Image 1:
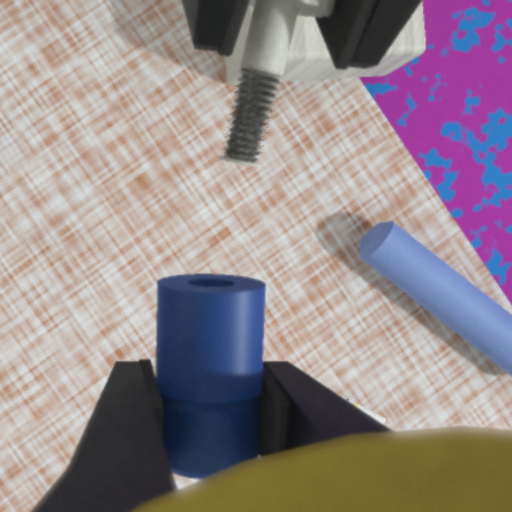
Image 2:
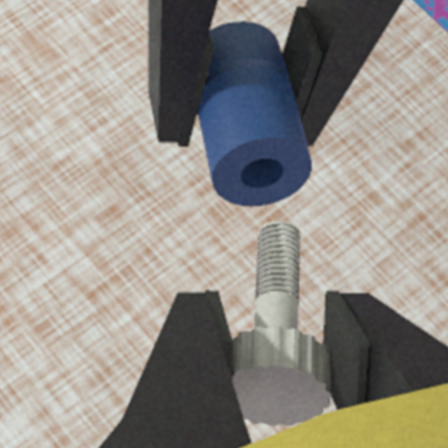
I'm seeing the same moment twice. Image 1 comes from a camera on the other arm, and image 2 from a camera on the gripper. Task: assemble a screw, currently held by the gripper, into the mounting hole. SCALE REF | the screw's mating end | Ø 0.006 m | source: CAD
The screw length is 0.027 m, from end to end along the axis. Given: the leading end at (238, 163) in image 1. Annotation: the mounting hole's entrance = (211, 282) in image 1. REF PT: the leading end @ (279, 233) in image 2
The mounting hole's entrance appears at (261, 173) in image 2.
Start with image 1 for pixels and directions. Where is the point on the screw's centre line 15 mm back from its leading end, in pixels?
(265, 52)
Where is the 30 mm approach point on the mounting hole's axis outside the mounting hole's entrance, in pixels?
(217, 71)
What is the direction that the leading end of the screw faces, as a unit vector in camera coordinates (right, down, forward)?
[-0.21, 0.96, 0.18]
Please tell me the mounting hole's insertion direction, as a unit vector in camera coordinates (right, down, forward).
[0.00, 0.98, 0.21]
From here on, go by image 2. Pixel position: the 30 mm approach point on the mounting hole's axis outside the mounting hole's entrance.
(300, 331)
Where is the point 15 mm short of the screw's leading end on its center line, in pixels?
(276, 319)
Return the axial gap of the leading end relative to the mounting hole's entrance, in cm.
1.76
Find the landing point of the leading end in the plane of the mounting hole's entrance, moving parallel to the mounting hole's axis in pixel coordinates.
(257, 143)
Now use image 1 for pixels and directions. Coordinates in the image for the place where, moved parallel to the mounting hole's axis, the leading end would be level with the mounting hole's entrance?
(234, 291)
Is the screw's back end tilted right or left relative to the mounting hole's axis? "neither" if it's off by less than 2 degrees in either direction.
Right
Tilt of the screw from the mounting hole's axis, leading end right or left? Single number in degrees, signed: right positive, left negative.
-12
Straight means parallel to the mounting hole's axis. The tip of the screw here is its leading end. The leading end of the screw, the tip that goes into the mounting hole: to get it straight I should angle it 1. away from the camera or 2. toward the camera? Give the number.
1
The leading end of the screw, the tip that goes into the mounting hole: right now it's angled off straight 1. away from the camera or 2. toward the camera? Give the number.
2
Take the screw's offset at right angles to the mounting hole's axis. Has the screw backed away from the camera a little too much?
No
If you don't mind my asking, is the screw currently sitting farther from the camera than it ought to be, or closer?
closer
